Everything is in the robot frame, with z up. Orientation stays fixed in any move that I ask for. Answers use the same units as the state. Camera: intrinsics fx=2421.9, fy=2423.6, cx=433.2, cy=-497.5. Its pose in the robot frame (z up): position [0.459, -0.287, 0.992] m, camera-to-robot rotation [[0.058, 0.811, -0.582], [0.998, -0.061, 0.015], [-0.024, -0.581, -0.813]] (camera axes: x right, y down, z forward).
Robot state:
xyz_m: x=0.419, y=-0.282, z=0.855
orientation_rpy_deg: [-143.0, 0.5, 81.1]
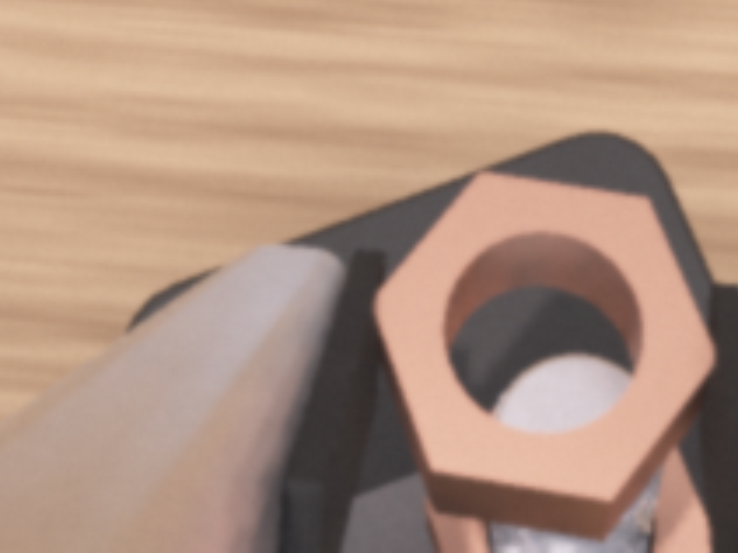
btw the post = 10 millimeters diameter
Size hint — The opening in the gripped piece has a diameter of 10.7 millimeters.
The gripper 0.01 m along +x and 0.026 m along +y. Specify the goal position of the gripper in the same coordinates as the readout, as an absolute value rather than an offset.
x=0.429, y=-0.256, z=0.855
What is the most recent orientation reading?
[-143.0, 0.5, 81.1]
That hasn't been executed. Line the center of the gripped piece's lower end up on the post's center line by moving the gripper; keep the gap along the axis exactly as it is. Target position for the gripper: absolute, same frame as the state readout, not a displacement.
x=0.422, y=-0.280, z=0.855
